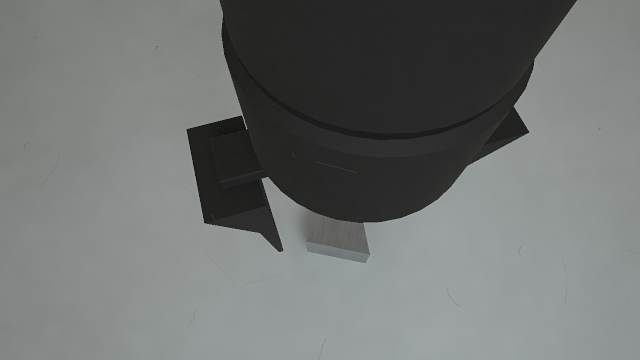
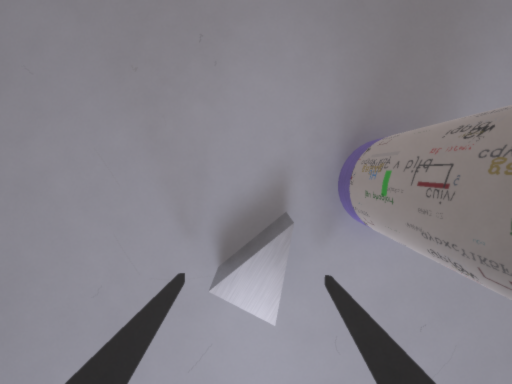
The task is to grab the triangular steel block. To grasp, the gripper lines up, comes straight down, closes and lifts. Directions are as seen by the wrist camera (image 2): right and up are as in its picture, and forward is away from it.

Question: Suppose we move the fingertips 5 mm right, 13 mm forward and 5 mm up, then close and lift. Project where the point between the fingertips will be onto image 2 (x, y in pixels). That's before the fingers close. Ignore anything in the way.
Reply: (262, 262)

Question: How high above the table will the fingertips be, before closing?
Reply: 5 mm

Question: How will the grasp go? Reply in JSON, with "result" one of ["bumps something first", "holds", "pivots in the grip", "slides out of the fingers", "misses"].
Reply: {"result": "holds"}

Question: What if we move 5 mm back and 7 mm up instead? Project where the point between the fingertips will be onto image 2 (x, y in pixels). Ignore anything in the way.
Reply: (254, 268)

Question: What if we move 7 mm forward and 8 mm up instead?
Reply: (254, 259)

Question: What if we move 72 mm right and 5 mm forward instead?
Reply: (375, 274)

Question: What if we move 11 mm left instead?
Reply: (235, 278)

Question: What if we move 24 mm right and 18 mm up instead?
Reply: (296, 245)

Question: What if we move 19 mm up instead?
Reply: (254, 244)
